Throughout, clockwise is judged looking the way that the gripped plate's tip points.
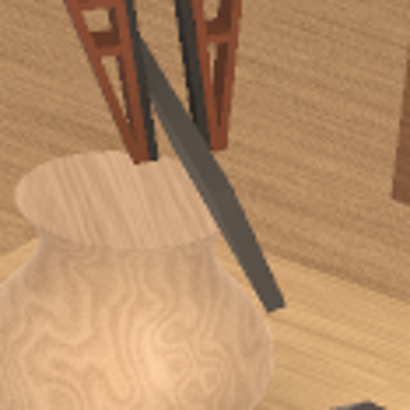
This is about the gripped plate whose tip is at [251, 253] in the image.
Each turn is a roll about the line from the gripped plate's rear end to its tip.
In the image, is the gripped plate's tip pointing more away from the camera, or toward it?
Toward
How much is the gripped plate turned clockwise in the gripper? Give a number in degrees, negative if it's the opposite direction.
15
